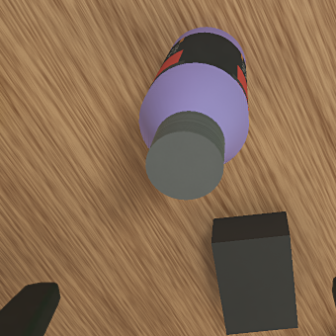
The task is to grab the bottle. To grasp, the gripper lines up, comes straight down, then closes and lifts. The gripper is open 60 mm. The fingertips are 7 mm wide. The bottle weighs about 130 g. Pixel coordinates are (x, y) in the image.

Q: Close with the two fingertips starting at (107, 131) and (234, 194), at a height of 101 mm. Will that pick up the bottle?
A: No.
